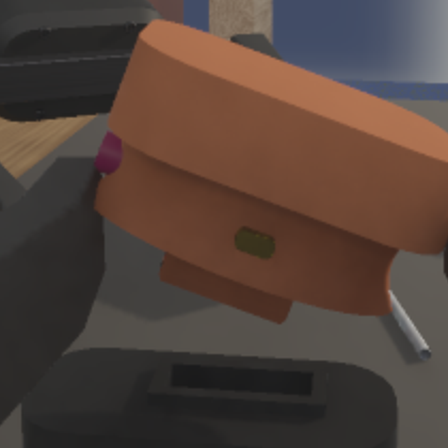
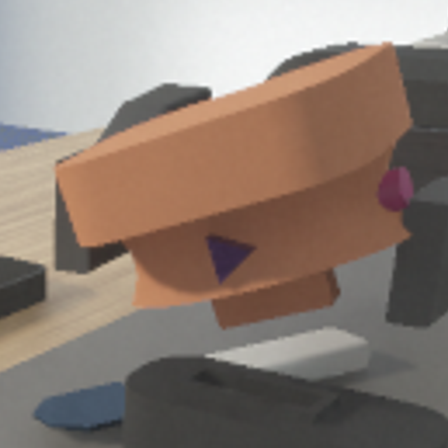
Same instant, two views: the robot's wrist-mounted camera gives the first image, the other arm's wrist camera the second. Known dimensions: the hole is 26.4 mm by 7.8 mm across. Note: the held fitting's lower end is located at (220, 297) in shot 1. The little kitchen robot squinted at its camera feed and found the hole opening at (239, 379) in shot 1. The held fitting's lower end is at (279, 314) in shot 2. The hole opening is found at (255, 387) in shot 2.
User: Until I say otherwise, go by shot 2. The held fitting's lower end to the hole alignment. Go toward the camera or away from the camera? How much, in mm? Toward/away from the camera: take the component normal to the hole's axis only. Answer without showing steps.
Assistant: away, 0.9 mm
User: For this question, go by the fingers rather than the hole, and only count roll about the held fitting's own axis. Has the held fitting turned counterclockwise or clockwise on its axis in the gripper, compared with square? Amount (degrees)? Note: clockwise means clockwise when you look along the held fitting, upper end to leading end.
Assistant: counterclockwise, 0.6 degrees
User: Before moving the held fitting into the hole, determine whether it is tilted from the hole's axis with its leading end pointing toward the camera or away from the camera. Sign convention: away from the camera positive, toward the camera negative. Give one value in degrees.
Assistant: -3.2
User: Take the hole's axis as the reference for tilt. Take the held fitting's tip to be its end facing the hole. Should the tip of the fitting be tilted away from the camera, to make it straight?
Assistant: Yes
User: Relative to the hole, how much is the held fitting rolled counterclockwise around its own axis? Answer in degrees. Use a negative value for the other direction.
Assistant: 6.3
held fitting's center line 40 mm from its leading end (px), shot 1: (302, 89)
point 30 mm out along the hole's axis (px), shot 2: (270, 239)
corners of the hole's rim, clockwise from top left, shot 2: (189, 379), (206, 368), (324, 395), (308, 407)
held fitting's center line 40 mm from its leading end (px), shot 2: (221, 109)
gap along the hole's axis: 15.9 mm
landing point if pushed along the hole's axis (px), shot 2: (271, 390)
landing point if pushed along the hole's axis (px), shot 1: (221, 379)
